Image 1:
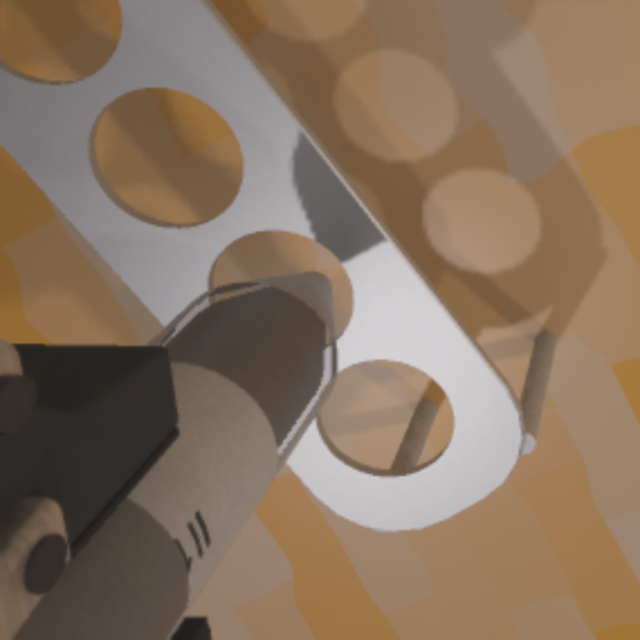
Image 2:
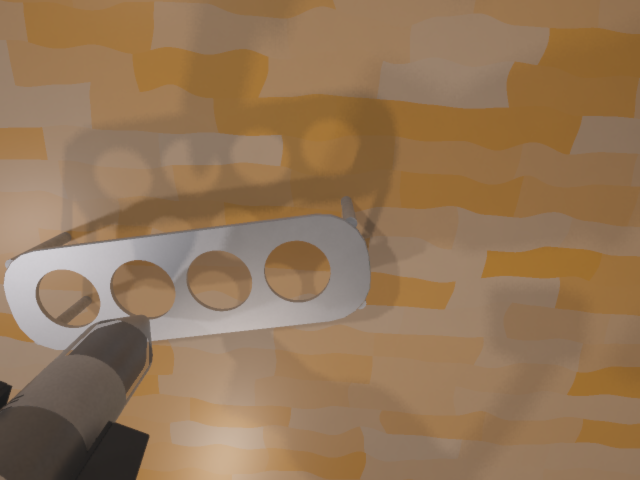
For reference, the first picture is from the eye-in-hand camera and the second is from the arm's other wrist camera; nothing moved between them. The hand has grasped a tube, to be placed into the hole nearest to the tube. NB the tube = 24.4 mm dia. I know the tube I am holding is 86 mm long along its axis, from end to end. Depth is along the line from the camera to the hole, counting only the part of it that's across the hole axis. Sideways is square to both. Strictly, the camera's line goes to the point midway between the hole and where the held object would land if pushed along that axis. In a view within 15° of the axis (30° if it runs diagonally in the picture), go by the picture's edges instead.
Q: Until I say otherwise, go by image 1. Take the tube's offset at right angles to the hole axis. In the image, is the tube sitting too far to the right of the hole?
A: Yes
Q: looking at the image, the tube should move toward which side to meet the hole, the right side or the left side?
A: the left side
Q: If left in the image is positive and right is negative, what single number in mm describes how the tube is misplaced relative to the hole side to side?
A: -3.6 mm
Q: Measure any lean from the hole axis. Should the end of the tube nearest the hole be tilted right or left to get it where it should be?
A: left
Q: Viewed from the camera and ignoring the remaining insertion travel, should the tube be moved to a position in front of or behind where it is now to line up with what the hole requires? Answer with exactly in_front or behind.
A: behind
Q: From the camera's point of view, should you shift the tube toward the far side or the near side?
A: The far side
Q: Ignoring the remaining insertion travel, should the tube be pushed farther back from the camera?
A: Yes.
